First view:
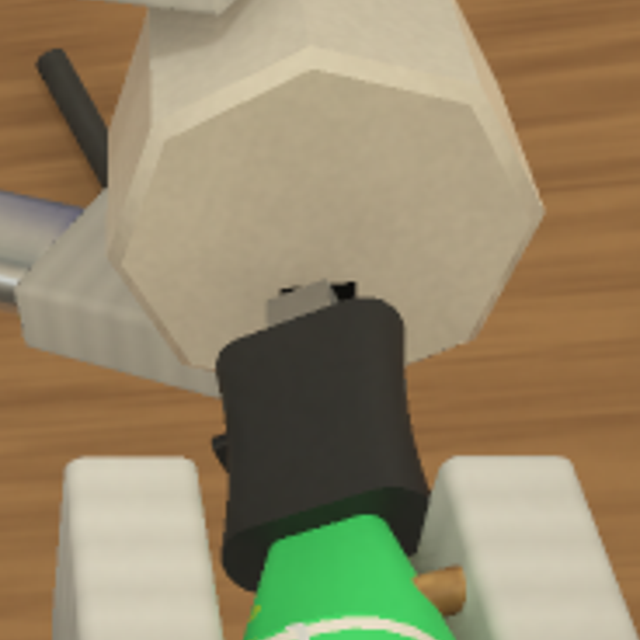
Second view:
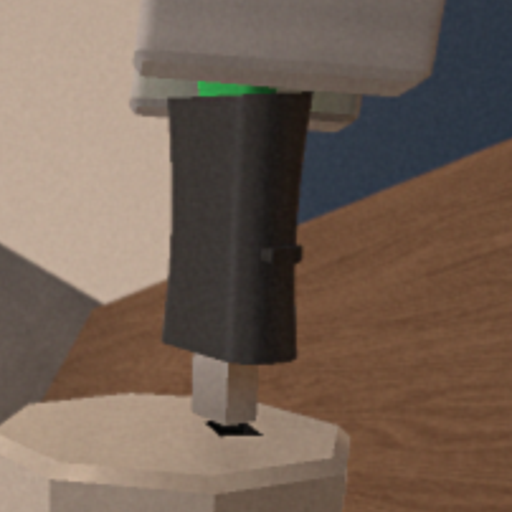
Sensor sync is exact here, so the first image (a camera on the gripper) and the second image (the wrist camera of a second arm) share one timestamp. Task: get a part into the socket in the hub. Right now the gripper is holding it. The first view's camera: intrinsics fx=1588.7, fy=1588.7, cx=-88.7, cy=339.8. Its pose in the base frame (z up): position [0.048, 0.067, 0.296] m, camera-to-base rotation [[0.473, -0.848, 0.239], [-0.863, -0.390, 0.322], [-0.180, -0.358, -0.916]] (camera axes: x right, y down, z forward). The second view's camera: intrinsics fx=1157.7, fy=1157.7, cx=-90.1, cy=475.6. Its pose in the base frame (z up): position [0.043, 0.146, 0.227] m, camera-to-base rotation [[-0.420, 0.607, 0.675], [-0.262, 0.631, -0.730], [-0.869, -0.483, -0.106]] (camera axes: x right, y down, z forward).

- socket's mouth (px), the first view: (318, 304)
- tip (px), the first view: (303, 303)
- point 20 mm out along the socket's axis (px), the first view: (354, 529)
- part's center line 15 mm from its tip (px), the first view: (320, 462)
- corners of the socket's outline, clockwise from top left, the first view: (280, 288), (355, 281), (357, 319), (283, 326)
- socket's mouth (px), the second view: (232, 428)
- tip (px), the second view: (223, 417)
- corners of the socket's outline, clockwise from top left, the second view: (202, 421), (244, 420), (264, 435), (219, 436)
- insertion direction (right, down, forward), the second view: [0.01, 0.96, 0.27]
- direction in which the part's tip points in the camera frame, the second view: [0.04, 0.95, 0.30]
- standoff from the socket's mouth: 1.0 mm
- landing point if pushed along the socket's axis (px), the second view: (222, 432)
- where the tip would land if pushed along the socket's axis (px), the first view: (302, 293)

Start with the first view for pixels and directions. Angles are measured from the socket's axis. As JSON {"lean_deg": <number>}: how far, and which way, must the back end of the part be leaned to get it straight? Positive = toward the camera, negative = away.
{"lean_deg": -1.6}

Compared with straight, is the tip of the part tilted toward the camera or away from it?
The tip is tilted 1.6° away from the camera.

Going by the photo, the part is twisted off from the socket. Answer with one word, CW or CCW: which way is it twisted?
CCW

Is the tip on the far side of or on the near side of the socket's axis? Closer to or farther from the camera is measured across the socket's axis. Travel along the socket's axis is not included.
near side

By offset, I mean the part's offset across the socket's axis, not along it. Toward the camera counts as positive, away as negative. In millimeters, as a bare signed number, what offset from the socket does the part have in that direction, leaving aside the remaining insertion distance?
1.1

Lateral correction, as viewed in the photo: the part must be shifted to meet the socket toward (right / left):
Right

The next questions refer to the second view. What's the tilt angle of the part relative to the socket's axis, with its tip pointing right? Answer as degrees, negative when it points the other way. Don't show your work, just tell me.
1.0
